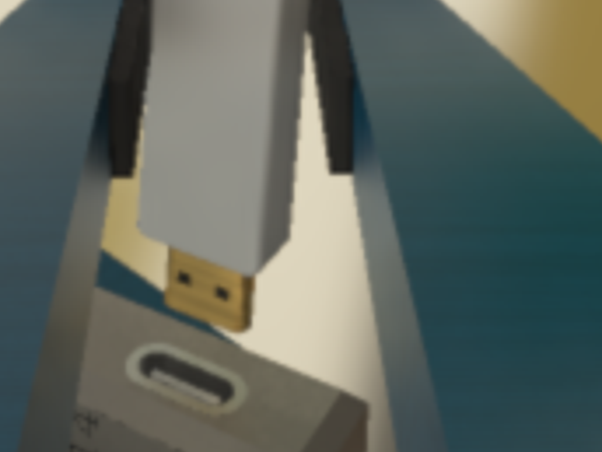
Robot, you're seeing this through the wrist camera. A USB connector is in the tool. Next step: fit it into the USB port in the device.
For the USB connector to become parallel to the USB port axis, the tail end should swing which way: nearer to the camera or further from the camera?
nearer
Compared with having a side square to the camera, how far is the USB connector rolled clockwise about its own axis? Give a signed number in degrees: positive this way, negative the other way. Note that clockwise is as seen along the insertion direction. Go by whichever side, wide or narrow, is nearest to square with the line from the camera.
+27
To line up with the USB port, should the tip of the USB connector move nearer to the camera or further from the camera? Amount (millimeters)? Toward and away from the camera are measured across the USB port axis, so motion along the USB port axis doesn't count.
nearer, 3 mm
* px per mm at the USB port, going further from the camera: 8.7
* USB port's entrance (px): [185, 378]
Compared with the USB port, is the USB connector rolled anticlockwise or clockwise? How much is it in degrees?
anticlockwise, 2 deg
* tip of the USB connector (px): [207, 314]
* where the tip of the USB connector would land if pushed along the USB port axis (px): [206, 352]
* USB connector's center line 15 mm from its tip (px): [219, 149]
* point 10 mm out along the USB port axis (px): [188, 269]
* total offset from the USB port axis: 4 mm
